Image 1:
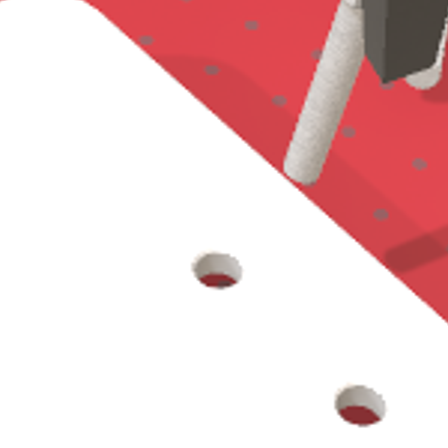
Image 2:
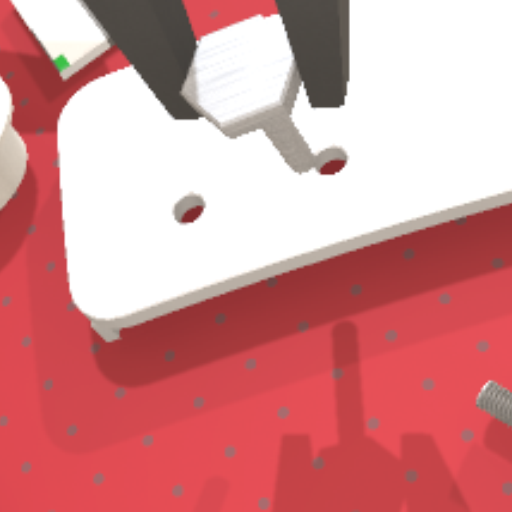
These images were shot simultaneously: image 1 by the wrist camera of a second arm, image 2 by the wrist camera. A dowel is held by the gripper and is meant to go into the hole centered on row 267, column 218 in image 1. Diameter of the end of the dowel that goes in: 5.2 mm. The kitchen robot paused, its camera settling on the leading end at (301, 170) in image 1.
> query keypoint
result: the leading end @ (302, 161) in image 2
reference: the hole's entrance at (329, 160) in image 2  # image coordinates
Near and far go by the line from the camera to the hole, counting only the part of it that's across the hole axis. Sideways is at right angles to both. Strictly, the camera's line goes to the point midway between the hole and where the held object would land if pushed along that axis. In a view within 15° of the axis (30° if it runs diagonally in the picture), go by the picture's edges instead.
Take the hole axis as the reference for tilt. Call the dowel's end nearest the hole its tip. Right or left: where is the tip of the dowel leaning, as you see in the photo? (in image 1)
left
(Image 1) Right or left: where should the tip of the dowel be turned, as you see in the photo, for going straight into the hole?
right
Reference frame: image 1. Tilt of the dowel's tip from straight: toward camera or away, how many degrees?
Toward, 5°
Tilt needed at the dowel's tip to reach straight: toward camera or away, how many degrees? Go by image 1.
Away, 5°
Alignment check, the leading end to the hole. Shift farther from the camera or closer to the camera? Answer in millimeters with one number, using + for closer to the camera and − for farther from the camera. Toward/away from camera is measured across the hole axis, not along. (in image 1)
4.4
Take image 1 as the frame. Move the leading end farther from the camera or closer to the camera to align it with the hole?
Closer
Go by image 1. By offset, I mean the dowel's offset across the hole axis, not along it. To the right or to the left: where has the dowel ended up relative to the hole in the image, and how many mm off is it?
To the right, 10.1 mm
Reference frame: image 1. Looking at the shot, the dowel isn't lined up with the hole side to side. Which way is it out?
Right
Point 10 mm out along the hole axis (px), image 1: (222, 219)
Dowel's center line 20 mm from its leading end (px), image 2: (271, 116)
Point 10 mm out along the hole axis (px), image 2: (319, 131)
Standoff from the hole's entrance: 16.2 mm
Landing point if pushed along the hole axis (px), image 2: (321, 206)
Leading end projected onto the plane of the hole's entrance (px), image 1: (290, 251)
